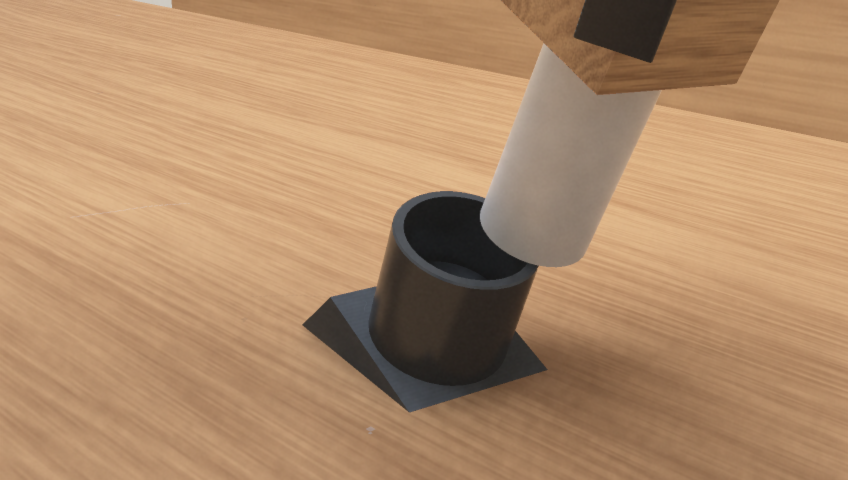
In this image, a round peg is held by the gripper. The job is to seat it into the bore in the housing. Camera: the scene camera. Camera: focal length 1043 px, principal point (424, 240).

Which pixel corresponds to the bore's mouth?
(467, 236)
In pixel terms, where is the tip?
(533, 229)
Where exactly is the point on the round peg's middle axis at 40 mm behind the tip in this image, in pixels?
(598, 74)
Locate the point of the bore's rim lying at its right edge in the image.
(530, 256)
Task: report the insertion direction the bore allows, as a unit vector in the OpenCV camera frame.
[-0.21, 0.77, 0.61]
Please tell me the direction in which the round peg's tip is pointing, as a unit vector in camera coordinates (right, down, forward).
[-0.25, 0.75, 0.61]
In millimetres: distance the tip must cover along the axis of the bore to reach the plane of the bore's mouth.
0.8 mm
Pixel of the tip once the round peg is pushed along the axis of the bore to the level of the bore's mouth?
(532, 231)
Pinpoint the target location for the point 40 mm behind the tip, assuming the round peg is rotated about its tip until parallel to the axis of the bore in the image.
(589, 71)
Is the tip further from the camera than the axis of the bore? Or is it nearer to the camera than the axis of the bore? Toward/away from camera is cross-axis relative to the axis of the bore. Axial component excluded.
further
